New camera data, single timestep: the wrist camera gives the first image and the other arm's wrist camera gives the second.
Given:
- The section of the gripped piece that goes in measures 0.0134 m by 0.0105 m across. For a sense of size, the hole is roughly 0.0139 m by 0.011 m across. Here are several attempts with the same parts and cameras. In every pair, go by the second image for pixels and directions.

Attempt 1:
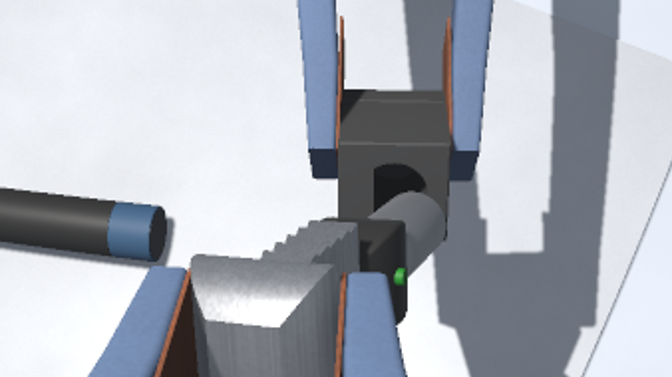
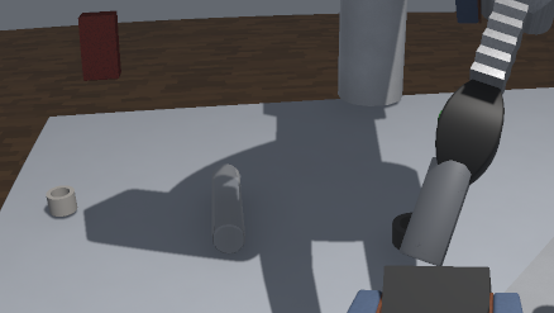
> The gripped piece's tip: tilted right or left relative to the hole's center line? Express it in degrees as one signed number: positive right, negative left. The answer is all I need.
-17
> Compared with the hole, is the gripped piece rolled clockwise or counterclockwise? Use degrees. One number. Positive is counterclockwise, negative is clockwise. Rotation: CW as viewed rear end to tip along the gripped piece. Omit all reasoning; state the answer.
5
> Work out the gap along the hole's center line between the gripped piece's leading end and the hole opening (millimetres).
5 mm

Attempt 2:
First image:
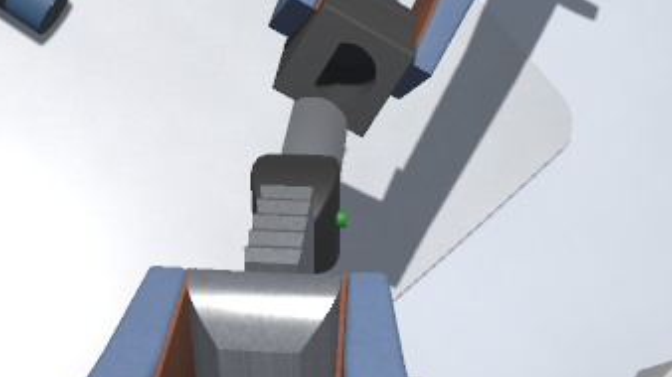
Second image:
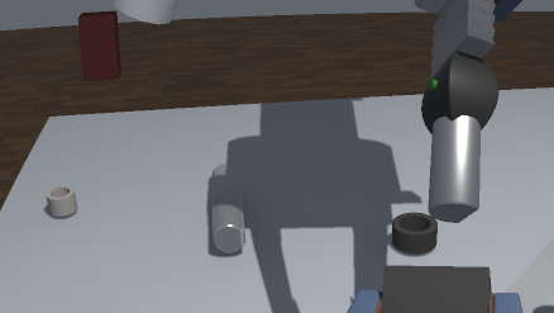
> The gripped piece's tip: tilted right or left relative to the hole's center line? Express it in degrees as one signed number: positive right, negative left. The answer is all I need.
0
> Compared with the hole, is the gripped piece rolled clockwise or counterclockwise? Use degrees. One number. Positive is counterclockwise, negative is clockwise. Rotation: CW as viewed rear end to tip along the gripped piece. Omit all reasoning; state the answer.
30
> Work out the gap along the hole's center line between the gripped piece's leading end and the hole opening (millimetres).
18 mm
